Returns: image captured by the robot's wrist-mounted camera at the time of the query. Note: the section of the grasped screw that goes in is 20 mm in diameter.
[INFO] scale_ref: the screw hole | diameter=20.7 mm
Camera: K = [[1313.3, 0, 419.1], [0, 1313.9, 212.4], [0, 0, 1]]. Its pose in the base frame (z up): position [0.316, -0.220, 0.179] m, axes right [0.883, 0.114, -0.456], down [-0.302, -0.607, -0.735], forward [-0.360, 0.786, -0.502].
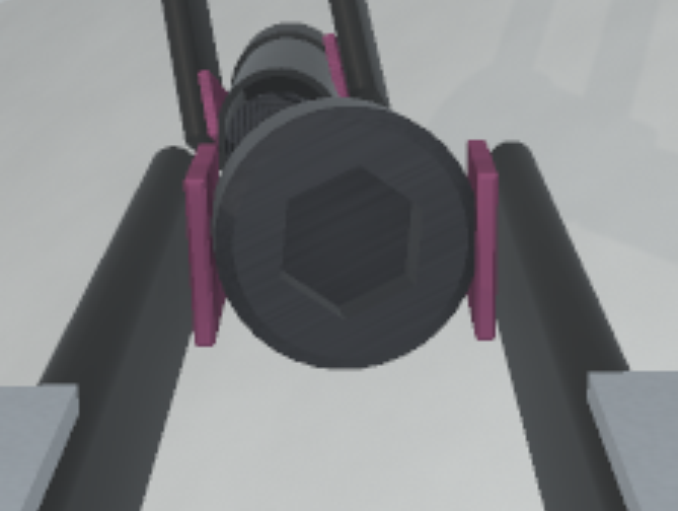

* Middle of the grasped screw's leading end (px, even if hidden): (277, 143)
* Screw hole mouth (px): (279, 130)
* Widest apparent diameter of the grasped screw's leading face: 98 px
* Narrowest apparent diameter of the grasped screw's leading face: 96 px
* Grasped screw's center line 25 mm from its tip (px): (290, 161)
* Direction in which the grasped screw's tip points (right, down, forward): [-0.19, -0.17, 0.97]
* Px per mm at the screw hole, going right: 5.3
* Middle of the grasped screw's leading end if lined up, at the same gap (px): (278, 135)
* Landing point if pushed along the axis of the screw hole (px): (278, 138)
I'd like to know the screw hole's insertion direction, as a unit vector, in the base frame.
[-0.34, 0.89, -0.29]
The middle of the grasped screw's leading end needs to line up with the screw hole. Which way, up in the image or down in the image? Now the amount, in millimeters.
1.4 mm up
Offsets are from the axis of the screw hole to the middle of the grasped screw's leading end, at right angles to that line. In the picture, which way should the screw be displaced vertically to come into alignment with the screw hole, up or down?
Up
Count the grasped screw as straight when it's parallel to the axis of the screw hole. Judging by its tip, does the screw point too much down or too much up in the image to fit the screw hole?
down
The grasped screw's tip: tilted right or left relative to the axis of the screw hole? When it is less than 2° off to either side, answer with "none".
Left
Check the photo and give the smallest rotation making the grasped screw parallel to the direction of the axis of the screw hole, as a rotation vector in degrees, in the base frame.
[0, -2, -7]
